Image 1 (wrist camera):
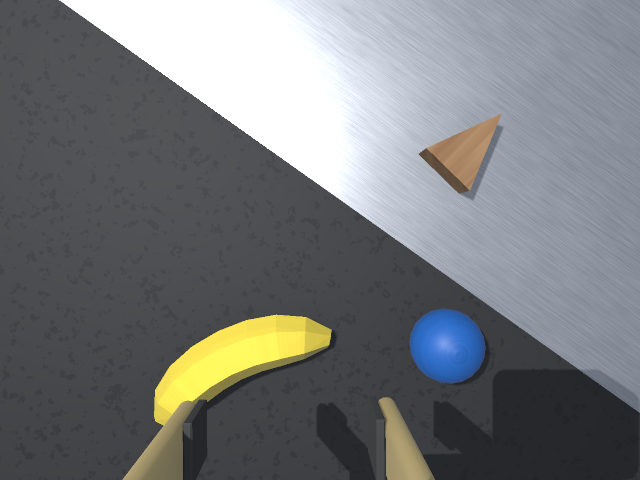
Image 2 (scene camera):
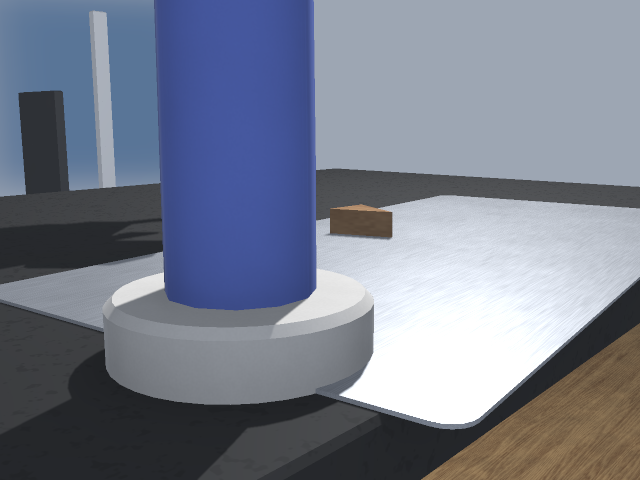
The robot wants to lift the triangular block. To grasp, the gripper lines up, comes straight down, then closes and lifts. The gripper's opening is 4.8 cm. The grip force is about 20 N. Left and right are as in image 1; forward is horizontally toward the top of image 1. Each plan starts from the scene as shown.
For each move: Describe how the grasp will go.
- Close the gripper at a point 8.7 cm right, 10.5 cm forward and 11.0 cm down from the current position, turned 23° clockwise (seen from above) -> It's held firmly, and lifts cleanly.
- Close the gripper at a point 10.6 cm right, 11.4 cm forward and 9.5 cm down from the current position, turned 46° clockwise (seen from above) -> A finger catches its edge, and pushes it aside.
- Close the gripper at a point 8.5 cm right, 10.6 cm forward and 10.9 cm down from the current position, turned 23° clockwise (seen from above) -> It's held firmly, and lifts cleanly.
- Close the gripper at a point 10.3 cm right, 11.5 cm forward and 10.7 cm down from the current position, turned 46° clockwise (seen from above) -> It's held firmly, and lifts cleanly.
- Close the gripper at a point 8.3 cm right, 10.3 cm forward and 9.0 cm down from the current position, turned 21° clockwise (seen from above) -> A finger catches its edge, and pushes it aside.
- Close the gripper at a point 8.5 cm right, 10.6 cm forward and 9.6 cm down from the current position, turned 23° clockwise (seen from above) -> A finger catches its edge, and pushes it aside.
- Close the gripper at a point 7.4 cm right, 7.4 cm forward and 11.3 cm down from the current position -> A finger catches its edge, and pushes it aside.
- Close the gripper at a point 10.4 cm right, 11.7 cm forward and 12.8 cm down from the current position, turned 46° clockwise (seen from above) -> A finger hits the table on the way in.
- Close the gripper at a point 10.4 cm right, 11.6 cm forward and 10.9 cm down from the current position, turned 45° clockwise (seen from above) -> It's held firmly, and lifts cleanly.
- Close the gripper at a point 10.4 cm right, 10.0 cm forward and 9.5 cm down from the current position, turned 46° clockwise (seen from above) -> The fingers miss it, and close on air.
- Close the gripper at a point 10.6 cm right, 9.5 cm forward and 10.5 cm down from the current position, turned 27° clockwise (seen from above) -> A finger hits the triangular block on the way in.
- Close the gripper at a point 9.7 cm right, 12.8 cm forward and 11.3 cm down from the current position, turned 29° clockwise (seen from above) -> It's held firmly, and lifts cleanly.
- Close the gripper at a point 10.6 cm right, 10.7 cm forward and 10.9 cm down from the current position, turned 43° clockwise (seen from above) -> It's held firmly, and lifts cleanly.
